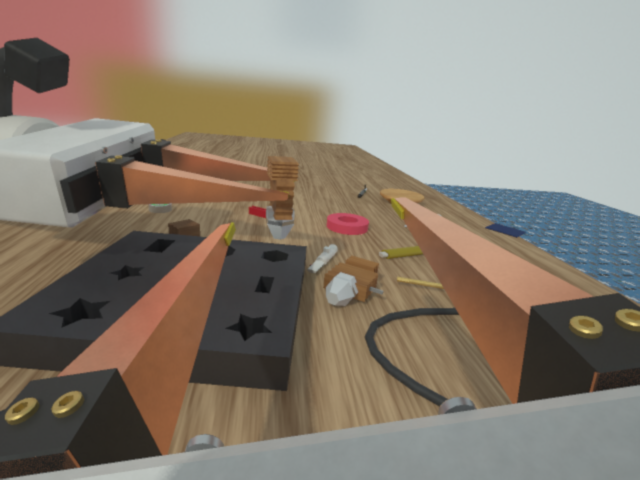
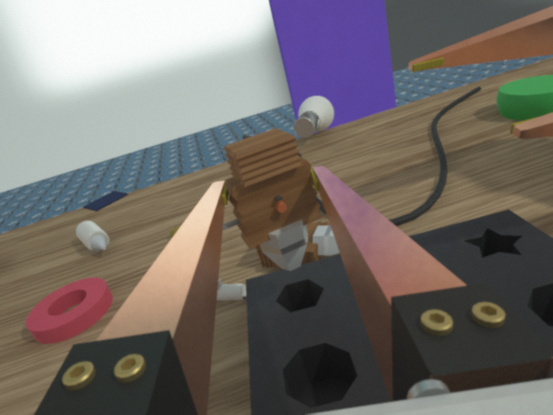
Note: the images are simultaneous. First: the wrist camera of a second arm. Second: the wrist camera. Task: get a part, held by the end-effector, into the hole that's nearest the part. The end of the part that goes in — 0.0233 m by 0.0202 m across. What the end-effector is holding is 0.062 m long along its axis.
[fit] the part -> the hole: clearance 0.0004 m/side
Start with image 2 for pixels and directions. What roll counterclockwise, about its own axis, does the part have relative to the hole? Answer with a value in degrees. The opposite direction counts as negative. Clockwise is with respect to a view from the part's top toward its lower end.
16

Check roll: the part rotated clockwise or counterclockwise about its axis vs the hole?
counterclockwise

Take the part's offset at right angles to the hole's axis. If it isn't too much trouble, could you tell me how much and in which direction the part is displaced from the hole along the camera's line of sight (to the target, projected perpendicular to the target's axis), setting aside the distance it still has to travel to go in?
2.5 mm away from the camera

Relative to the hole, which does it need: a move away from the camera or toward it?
toward

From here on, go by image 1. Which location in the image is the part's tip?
[279, 237]

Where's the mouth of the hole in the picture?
[275, 255]

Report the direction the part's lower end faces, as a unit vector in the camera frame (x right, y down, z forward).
[-0.09, 0.93, 0.37]

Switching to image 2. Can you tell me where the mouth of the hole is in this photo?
[299, 294]

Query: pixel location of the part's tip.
[291, 264]

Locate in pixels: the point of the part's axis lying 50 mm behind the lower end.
[264, 166]

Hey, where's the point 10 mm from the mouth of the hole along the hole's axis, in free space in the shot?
[295, 278]

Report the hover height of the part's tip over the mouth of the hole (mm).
16.6 mm

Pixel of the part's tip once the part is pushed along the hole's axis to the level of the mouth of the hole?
[299, 291]

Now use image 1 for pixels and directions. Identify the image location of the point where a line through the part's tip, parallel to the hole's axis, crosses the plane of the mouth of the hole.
[278, 256]
